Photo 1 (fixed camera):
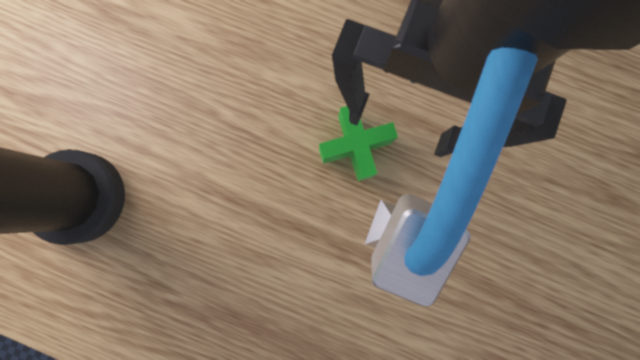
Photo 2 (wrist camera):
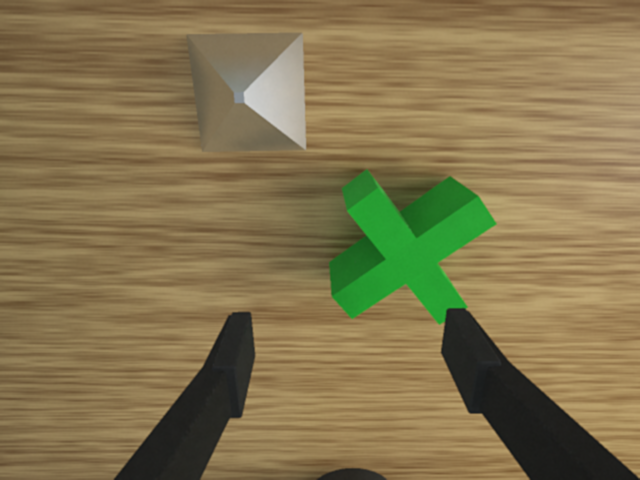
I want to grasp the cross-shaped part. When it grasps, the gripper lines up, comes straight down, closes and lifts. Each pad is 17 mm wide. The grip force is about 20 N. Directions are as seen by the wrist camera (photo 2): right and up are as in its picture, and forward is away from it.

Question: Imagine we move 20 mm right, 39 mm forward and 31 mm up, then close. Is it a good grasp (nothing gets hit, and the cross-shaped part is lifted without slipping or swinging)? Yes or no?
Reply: Yes

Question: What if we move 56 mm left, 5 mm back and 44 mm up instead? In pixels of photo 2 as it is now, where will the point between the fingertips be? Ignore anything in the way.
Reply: [185, 207]
